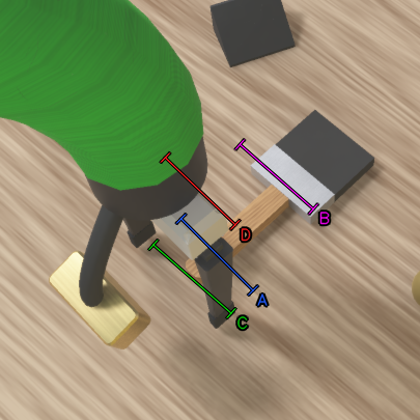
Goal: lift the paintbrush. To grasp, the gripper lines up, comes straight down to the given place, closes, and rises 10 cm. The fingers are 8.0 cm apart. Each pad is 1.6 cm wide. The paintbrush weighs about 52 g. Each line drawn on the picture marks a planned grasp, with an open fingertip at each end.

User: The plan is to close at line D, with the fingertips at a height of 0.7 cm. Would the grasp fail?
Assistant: Yes
